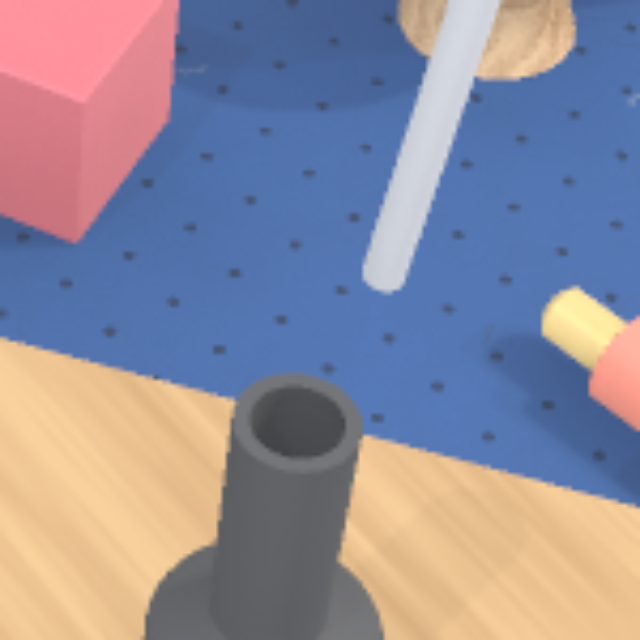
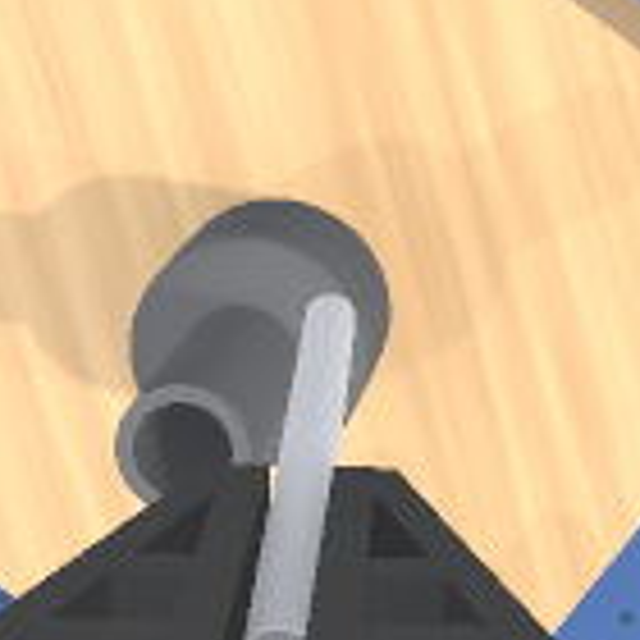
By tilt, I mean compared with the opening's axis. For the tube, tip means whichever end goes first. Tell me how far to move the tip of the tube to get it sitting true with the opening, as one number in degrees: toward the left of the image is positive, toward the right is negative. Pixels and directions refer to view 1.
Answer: -6.0°
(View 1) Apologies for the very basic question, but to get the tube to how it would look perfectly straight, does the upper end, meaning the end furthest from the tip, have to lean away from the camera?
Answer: No
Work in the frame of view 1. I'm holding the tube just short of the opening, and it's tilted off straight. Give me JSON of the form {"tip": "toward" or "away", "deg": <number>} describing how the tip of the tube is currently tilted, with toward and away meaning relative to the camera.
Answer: {"tip": "toward", "deg": 1.6}
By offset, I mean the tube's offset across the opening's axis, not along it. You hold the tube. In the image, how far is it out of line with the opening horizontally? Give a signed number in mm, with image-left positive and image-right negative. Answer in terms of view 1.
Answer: -6.2 mm
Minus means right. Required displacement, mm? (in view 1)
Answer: 6.2 mm
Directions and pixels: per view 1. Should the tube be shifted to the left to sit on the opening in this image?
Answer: Yes
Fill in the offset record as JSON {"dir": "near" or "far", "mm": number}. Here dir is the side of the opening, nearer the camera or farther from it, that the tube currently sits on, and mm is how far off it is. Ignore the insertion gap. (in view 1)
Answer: {"dir": "far", "mm": 20.3}
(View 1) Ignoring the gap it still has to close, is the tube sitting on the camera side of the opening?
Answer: No
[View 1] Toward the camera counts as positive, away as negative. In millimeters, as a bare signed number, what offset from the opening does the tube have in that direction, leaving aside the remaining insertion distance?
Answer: -20.3
